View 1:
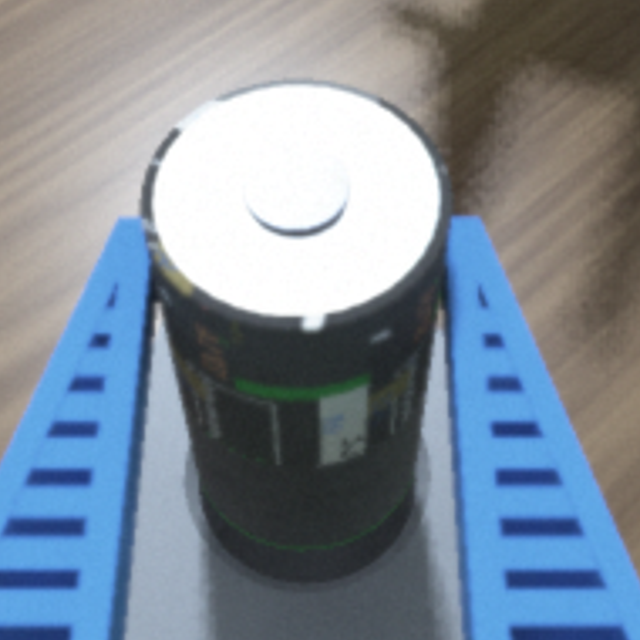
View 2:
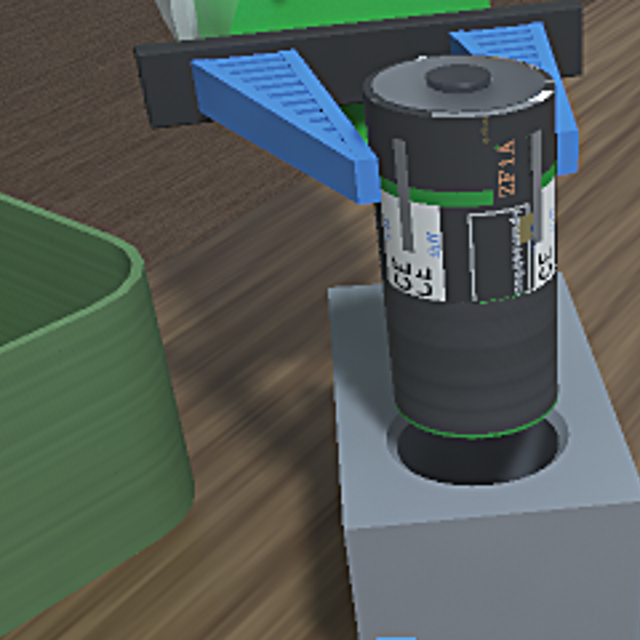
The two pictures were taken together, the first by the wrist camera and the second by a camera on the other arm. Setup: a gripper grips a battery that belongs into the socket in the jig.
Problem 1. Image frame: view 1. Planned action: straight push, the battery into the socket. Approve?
Yes. It's lined up and straight, so slide it straight in.
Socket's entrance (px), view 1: [307, 470]
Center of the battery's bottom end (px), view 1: [306, 441]
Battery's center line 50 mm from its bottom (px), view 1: [298, 251]
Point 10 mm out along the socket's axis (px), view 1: [306, 441]
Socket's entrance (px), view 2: [477, 434]
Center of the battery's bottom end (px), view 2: [476, 396]
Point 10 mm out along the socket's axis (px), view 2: [475, 391]
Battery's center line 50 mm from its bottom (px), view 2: [462, 147]
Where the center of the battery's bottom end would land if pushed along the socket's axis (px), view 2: [478, 435]
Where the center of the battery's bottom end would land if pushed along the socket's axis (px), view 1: [307, 467]

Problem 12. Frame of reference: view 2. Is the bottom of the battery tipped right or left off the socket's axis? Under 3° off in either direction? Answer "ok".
ok

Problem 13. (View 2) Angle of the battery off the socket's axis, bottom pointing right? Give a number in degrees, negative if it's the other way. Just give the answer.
0
